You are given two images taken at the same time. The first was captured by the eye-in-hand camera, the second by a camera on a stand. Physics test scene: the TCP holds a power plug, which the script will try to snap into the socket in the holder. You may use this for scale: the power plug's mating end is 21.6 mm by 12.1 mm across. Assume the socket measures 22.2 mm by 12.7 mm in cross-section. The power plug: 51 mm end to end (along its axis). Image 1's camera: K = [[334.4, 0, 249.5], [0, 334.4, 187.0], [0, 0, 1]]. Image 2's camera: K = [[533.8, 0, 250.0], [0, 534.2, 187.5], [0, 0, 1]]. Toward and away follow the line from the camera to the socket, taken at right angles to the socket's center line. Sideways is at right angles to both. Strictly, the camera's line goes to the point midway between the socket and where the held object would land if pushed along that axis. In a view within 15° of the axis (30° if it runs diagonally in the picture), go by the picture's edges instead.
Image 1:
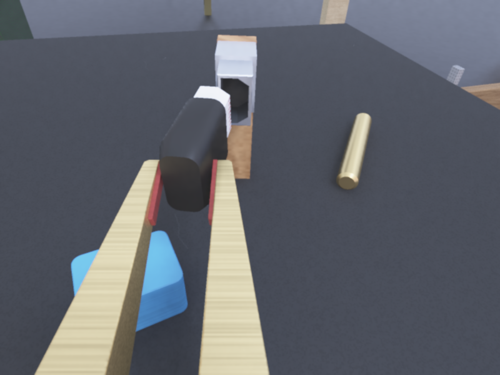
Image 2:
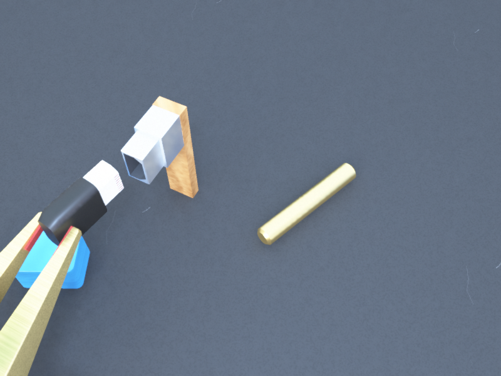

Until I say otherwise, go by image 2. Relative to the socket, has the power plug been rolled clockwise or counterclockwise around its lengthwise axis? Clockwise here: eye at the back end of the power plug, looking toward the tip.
counterclockwise
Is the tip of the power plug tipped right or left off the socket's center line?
right
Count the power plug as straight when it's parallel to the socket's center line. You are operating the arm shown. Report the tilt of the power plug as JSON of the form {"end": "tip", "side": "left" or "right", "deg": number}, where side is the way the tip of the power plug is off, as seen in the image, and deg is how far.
{"end": "tip", "side": "right", "deg": 7}
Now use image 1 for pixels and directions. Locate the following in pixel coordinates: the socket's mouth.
(234, 101)
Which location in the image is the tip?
(216, 110)
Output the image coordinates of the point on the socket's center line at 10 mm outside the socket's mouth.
(234, 112)
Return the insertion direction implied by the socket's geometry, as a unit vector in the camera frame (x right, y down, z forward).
[-0.01, -0.66, 0.76]
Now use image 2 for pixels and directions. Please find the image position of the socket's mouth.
(135, 168)
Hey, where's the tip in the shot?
(114, 175)
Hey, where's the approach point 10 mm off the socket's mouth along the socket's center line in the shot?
(125, 180)
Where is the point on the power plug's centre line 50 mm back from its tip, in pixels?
(51, 234)
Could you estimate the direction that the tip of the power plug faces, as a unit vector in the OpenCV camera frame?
[0.58, -0.66, 0.47]
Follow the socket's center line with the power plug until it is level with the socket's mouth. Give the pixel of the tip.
(124, 162)
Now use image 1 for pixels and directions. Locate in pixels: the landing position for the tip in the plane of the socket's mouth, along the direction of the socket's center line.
(218, 98)
